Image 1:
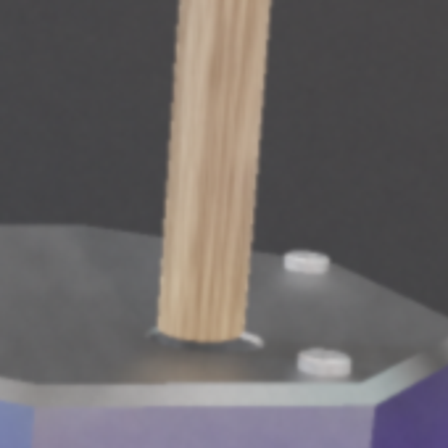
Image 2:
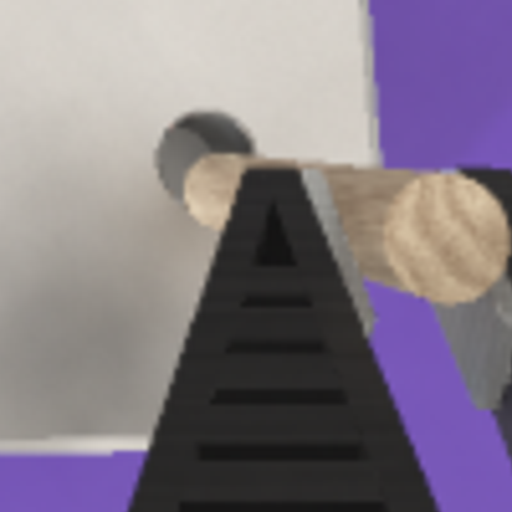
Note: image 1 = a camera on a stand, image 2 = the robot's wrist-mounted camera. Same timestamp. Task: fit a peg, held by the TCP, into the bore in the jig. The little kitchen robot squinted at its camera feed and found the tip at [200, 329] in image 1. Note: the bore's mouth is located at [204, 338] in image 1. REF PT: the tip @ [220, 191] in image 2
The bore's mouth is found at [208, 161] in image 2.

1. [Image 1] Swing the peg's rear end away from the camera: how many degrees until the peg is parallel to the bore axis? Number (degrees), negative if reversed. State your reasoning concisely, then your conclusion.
If it were straight, the peg would be seen about 78° from end-on
It's seen about 74° from end-on
Its rear end leans 78 - 74 = 4° closer to the camera, so its tip points farther from the camera
Answer: 4
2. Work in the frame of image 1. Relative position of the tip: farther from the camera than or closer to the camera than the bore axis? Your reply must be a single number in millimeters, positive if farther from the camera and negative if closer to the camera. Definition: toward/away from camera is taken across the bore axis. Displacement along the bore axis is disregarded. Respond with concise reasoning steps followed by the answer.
Tip at [200, 329], bore at [204, 338]
Gap along the axis ≈ 1.8 mm
Pushed straight in, it lands at [199, 345]
Its miss has a component of 7.6 px closer to the camera
Scale that way ≈ 2.01 px/mm
Offset = 7.6 / 2.01 = 3.8 mm
Answer: -3.8
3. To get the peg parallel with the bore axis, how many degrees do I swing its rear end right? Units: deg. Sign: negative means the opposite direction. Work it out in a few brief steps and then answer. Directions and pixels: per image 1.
Tip at [200, 329]
30 mm back along its center line: [220, 53]
If it were straight, that would be at [228, 51]
The difference has a component of 7.5 px left
At about 9.79 px/mm, that's 7.5 / 9.79 = 0.8 mm
Its rear end leans asin(0.8 / 30) = 2° that way, so its tip points right
Answer: 2
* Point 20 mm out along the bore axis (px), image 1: [222, 157]
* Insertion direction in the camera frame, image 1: [-0.04, 0.97, 0.26]
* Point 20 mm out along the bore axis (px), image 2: [244, 152]
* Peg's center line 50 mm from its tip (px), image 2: [339, 215]
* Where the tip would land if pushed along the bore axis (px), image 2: [217, 191]
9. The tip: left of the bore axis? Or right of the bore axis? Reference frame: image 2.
Right
